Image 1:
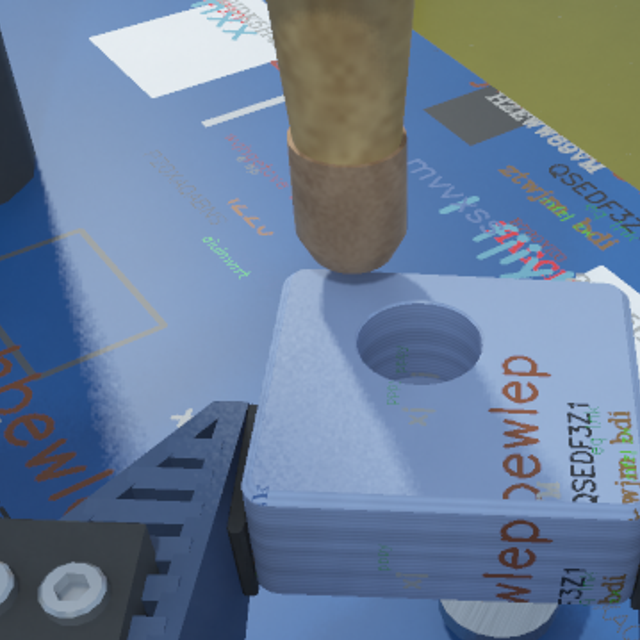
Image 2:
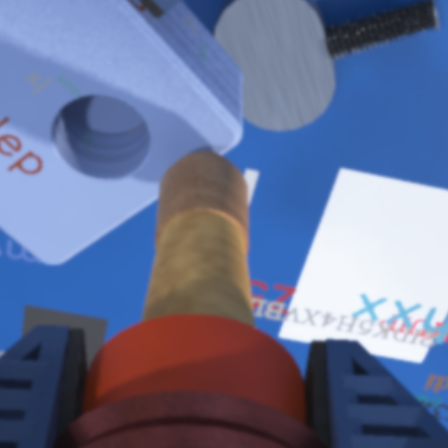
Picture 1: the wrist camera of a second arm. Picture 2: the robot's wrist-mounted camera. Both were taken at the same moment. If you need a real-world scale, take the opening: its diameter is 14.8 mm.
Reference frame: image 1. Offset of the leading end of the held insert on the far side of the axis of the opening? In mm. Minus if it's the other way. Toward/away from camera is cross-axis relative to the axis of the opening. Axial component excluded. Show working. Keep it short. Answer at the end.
Image 1: tip at (352, 248), opening at (420, 340)
Image 2: tip at (204, 179), opening at (101, 139)
Let g be the gap along the axis, d the offset away from image 1's camera, and s the offset to the right in image 1
s ≈ -7.8 mm
In image 1 it looks 11.1 mm out along the axis: 0.77 g + 0.64 d + 0.02 s = 11.1
In image 2 it looks 16.2 mm across the axis (right is positive): 0.83 d - 0.56 s = 16.2
Solving: g = 2.8 mm, d = 14.3 mm
Final answer: +14.3
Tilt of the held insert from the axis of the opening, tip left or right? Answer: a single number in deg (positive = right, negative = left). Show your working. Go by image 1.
Tip at (352, 248)
20 mm back along its center line: (345, 95)
If it were straight, that would be at (345, 95)
The difference has a component of 0.0 px left
At about 9.2 px/mm, that's 0.0 / 9.2 = 0.0 mm
Its rear end leans asin(0.0 / 20) = 0° that way
Final answer: 0
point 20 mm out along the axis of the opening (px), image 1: (421, 191)
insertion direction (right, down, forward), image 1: [-0.06, 0.66, 0.75]
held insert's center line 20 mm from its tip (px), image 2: (200, 268)
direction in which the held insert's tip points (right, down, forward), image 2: [0.02, -0.79, 0.61]
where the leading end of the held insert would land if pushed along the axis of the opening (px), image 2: (204, 167)
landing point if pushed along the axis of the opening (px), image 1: (353, 267)
